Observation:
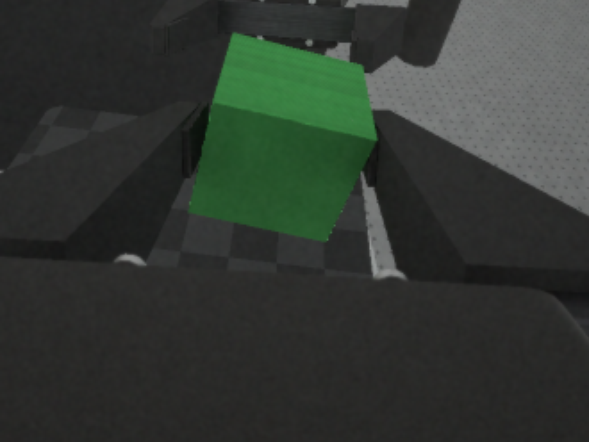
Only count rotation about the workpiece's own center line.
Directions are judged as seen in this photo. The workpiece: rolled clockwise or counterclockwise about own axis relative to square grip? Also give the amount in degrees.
14° clockwise

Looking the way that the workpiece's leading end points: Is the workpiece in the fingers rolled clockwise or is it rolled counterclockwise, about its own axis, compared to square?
Clockwise

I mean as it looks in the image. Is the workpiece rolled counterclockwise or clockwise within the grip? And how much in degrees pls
14° clockwise
